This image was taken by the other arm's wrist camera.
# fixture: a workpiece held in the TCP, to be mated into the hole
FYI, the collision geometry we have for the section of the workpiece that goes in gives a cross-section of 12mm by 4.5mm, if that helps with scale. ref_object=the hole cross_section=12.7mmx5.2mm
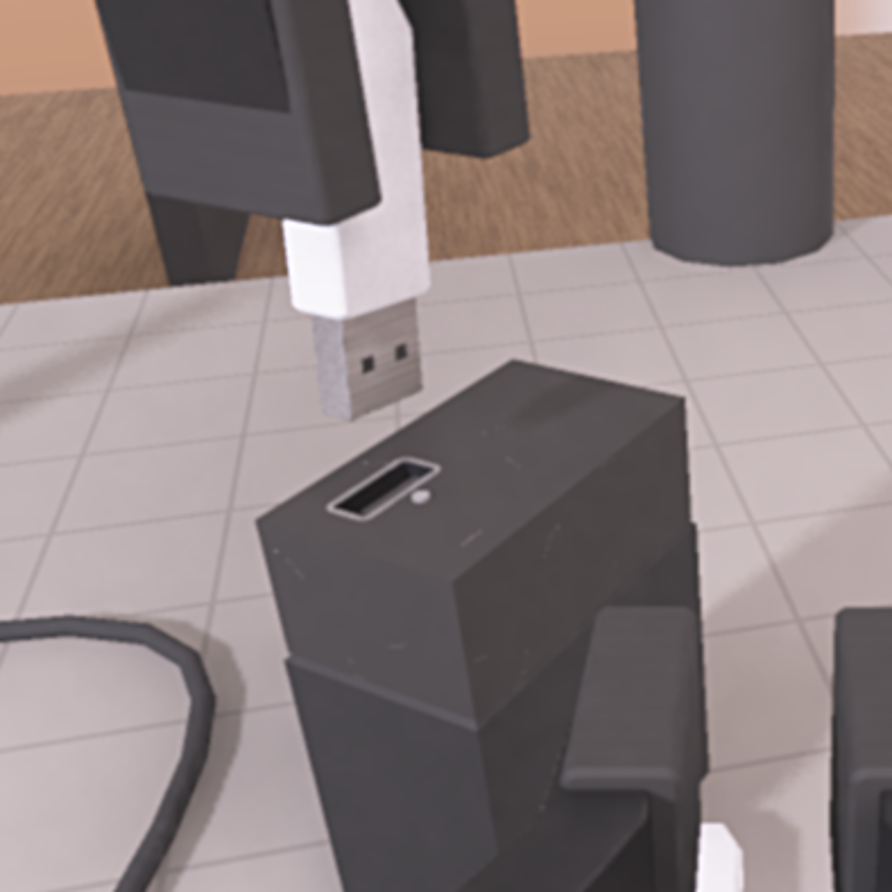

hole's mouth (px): (385, 487)
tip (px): (373, 402)
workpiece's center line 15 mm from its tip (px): (361, 273)
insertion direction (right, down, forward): [0.02, 0.86, 0.51]
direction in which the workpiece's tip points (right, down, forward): [-0.03, 0.91, 0.41]
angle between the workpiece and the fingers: 7°
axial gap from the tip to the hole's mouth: 10.9 mm
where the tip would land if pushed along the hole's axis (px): (389, 484)
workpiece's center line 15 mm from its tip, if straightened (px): (350, 278)

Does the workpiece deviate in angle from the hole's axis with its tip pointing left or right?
left

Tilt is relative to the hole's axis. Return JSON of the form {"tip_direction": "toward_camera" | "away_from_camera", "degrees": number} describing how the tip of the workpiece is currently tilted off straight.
{"tip_direction": "toward_camera", "degrees": 5}
